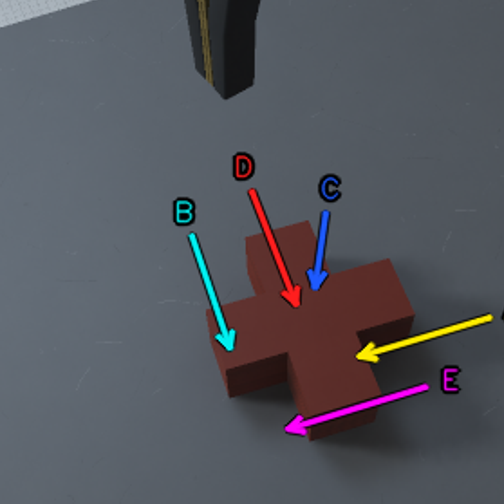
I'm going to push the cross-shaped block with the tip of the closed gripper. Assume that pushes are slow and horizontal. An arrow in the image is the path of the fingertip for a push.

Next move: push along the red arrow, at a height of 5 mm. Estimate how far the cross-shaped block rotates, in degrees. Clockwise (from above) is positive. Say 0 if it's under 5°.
0
